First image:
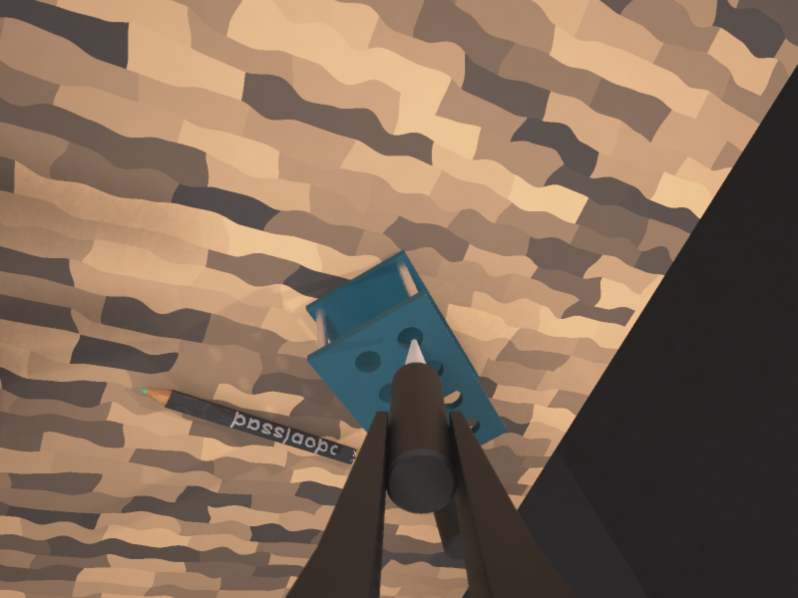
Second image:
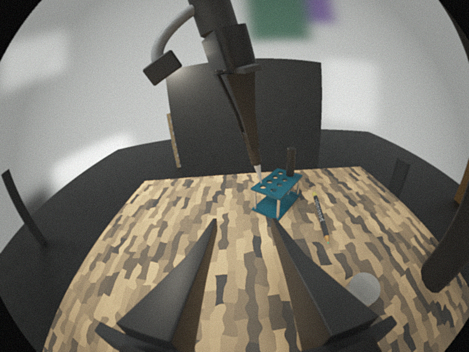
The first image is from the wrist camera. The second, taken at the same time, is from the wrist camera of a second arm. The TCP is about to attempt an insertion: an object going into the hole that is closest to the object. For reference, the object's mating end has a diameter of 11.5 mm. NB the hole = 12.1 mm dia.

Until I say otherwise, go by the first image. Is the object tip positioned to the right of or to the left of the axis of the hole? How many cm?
0.12 cm right
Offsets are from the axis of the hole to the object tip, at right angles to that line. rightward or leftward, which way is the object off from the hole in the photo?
rightward
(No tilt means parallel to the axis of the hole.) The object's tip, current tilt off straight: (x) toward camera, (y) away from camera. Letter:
y
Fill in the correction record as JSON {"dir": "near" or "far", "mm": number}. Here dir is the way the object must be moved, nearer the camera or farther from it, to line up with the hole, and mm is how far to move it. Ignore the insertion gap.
{"dir": "far", "mm": 3.5}
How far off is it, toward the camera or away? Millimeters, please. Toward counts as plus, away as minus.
+3.5 mm
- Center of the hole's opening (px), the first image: (410,338)
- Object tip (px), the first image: (414,341)
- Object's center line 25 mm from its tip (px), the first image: (415,361)
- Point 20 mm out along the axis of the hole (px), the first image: (419,364)
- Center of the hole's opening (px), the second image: (263,186)
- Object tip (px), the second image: (261,183)
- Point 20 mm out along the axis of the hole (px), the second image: (263,176)
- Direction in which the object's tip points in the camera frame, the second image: [0.25, 0.70, 0.68]
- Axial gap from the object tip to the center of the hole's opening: 0.84 cm
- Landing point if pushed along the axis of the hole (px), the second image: (261,187)
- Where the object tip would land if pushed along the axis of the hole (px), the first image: (410,331)
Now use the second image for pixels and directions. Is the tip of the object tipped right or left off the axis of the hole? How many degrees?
8° right
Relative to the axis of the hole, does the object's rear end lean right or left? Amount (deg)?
8° left
